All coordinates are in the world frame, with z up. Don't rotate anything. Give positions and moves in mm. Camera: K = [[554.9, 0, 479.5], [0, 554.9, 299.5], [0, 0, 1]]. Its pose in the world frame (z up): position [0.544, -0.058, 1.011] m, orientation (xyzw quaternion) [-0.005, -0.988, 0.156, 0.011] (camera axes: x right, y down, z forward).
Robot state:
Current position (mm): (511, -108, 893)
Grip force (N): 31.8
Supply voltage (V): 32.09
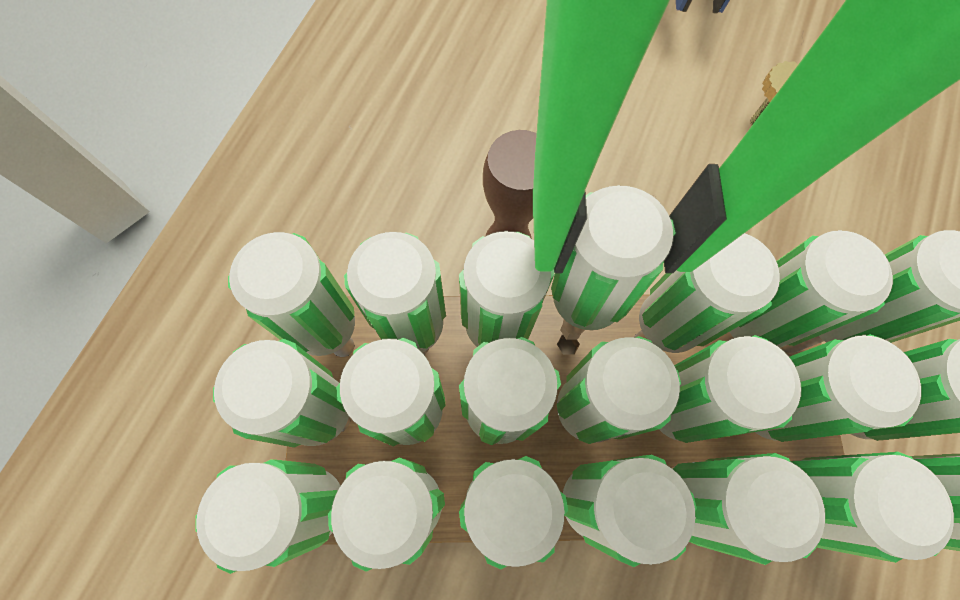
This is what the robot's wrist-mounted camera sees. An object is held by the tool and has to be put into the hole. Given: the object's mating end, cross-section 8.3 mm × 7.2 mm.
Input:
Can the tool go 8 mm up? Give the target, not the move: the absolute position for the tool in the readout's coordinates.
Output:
(511, -108, 901)
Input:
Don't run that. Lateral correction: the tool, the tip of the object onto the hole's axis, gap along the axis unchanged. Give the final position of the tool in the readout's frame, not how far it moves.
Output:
(511, -105, 893)
